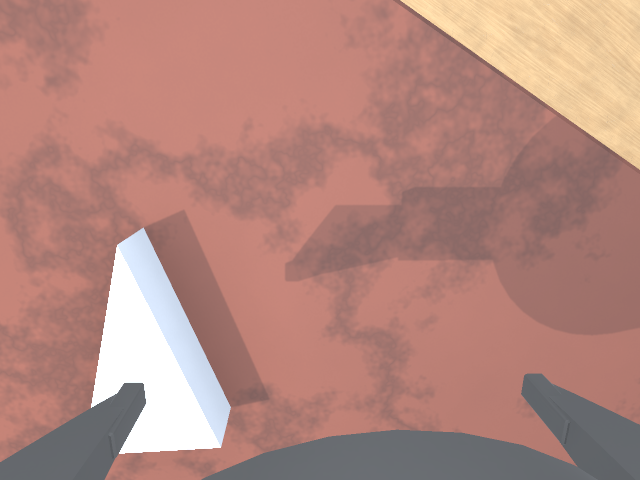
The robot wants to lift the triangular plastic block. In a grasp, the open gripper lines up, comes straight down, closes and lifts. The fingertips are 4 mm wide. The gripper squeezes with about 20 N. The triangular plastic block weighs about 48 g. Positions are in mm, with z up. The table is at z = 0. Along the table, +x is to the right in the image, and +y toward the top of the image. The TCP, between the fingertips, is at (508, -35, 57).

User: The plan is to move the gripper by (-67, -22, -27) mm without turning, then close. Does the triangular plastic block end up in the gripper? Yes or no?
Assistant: No
